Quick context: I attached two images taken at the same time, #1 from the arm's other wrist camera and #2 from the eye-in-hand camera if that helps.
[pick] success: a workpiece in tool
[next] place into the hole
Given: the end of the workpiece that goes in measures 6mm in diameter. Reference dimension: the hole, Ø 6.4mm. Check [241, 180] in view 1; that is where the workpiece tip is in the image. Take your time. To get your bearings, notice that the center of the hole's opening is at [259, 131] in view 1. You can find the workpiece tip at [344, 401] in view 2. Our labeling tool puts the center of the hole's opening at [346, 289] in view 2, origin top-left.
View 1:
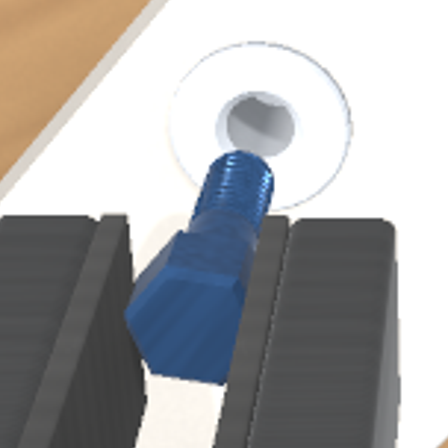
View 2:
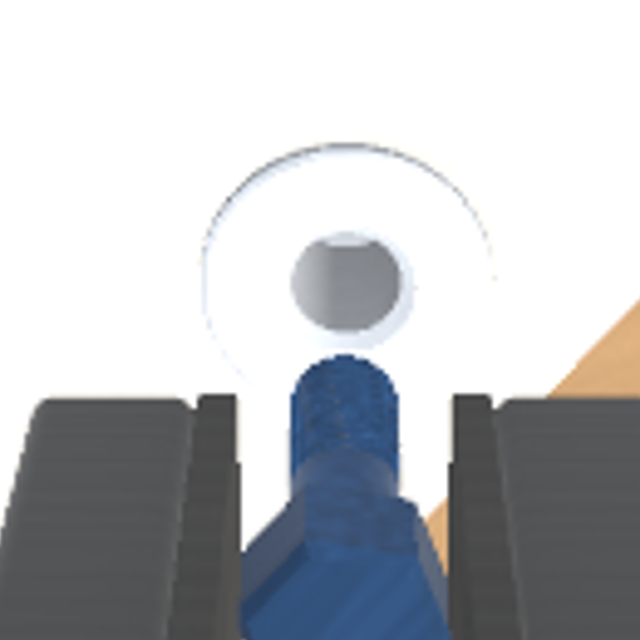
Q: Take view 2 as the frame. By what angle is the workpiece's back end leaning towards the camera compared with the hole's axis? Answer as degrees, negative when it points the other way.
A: 0

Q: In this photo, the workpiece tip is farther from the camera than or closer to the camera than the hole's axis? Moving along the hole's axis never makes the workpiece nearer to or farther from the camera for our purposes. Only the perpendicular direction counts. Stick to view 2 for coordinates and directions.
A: farther

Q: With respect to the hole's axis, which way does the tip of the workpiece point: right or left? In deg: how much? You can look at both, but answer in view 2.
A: 0 deg

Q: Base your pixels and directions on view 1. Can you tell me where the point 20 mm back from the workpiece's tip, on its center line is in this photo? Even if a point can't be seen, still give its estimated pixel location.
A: [202, 301]

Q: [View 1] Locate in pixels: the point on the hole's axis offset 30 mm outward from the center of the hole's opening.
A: [205, 301]

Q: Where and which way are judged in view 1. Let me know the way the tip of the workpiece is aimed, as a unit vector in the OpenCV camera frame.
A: [0.02, -0.31, 0.95]

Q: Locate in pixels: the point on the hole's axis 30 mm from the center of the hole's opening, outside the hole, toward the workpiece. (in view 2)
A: [346, 556]

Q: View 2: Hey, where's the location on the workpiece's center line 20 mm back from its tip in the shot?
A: [344, 593]

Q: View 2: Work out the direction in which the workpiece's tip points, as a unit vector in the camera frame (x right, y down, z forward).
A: [0.00, -0.53, 0.85]

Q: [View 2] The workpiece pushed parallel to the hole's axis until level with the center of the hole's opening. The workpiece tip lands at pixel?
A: [344, 305]

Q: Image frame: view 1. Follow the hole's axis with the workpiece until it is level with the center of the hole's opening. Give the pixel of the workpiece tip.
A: [259, 121]

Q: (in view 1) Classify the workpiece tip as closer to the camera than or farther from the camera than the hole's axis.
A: closer

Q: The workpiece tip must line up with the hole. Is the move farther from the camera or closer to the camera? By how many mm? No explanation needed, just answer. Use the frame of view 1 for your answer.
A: farther, 1 mm
